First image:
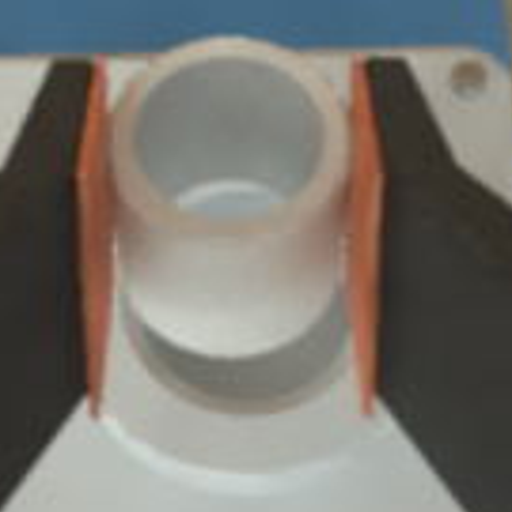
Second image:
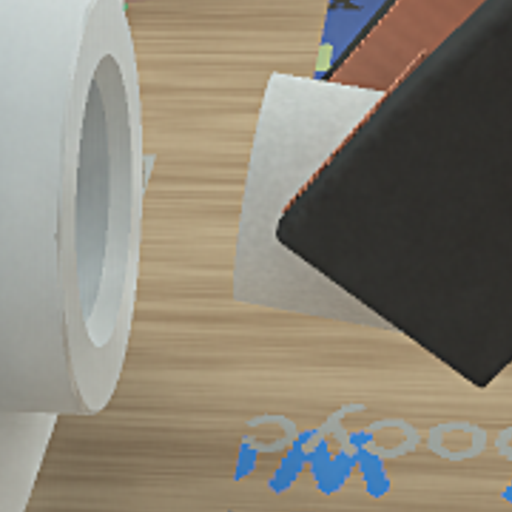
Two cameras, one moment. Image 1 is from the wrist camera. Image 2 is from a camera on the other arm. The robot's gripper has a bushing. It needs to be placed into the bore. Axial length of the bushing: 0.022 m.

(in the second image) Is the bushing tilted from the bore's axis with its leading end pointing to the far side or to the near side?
near side
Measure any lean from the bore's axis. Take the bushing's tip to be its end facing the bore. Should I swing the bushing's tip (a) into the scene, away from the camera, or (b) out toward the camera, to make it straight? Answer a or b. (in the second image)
a
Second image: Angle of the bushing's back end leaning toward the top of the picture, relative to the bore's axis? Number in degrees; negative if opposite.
-8.7
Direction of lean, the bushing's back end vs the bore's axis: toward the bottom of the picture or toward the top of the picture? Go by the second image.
down
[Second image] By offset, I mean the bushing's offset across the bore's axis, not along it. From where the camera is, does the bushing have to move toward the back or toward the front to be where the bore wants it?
front
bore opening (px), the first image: [247, 286]
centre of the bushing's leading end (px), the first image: [230, 254]
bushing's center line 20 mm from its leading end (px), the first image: [229, 147]
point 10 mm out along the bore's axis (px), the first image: [245, 256]
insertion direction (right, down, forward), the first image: [0.04, 0.45, 0.89]
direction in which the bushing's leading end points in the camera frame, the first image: [0.01, 0.59, 0.81]
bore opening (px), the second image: [105, 199]
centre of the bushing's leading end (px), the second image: [254, 185]
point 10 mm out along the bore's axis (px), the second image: [208, 202]
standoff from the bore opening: 14.3 mm
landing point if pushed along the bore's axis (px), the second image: [107, 181]
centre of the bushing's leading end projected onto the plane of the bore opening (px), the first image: [233, 297]
